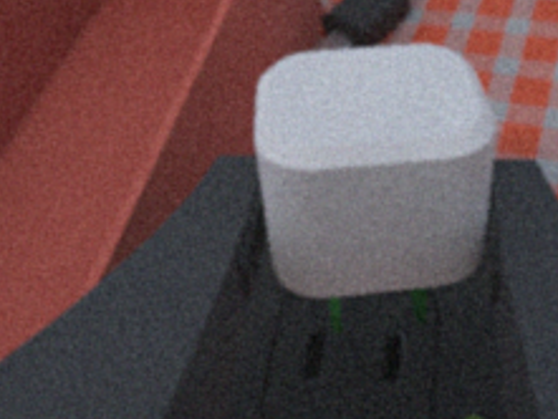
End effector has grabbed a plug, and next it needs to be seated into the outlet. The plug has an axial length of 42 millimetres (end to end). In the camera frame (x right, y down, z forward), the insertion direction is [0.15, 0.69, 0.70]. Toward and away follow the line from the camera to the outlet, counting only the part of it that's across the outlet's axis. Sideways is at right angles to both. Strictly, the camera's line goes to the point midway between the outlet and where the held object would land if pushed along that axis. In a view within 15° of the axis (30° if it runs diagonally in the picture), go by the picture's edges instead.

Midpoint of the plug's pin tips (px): (377, 312)
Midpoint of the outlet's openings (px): (352, 355)
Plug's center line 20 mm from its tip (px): (374, 218)
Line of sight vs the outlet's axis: 24.7°
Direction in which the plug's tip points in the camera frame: [0.01, 0.84, 0.54]
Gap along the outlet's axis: 8 mm
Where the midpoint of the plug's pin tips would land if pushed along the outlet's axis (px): (385, 334)
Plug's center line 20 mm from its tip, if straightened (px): (352, 246)

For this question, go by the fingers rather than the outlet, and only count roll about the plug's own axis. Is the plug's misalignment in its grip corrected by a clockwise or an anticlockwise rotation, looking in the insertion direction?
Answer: Clockwise

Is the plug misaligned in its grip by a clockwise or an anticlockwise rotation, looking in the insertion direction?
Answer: Anticlockwise

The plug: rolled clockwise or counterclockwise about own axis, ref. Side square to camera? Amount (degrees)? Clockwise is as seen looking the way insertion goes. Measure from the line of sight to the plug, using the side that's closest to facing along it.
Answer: 5.1° counterclockwise

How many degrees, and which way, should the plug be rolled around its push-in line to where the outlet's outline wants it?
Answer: 13.4° clockwise.

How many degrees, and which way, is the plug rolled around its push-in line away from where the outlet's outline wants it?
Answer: 13.4° counterclockwise.

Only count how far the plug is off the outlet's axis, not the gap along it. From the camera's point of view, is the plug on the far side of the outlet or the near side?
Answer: The far side

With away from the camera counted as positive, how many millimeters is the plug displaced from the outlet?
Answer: 1 mm

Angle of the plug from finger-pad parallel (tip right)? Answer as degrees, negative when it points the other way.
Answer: 0.0

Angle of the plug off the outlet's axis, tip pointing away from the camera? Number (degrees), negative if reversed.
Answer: -8.6
